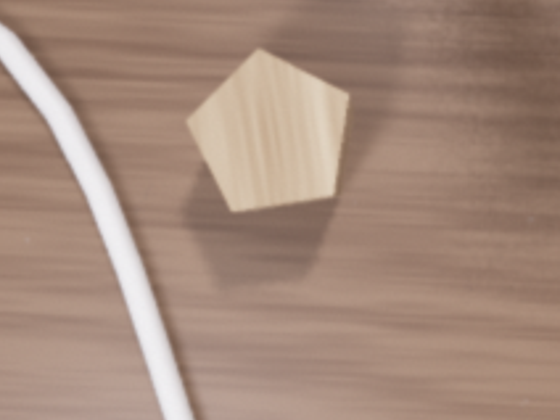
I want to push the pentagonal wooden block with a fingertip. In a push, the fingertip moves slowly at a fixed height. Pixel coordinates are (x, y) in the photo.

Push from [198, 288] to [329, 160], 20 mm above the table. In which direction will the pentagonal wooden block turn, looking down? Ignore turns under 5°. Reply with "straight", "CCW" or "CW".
CCW
